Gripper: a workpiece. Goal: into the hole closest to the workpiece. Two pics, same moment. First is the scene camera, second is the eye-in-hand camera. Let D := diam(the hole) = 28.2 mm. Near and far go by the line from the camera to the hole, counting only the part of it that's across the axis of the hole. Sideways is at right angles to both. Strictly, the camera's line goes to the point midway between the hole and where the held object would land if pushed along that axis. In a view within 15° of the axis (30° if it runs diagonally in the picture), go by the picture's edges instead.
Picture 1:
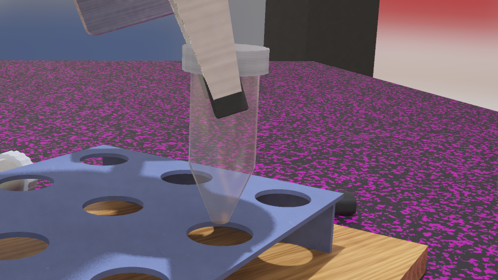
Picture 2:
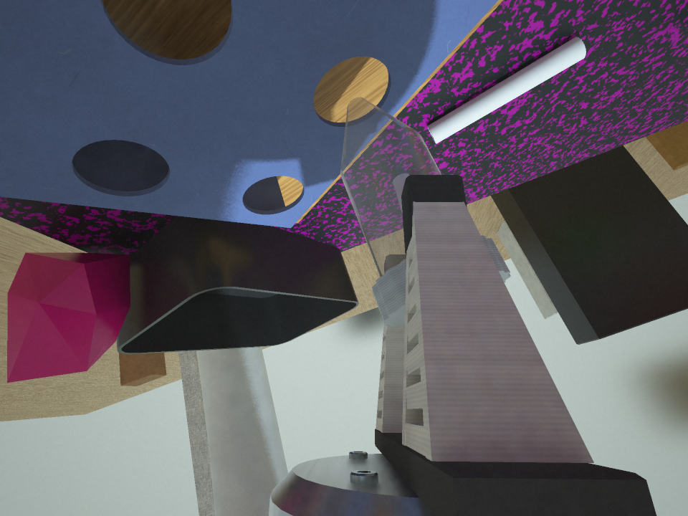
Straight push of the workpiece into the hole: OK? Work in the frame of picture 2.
Yes. It's lined up and straight, so guide it straight in.
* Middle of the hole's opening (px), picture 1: [220, 233]
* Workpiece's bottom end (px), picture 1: [219, 221]
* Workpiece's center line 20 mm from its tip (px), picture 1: [221, 175]
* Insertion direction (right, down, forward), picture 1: [-0.04, 0.97, 0.23]
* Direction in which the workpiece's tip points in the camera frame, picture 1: [-0.04, 0.97, 0.23]
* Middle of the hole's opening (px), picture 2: [352, 95]
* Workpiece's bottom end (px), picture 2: [356, 105]
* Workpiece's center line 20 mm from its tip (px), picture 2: [376, 149]
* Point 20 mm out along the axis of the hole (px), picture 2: [371, 137]
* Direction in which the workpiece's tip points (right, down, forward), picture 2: [-0.31, -0.87, 0.38]
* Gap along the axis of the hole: 0.5 cm
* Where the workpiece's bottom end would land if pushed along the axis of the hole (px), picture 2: [352, 95]
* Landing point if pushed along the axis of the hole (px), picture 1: [219, 232]
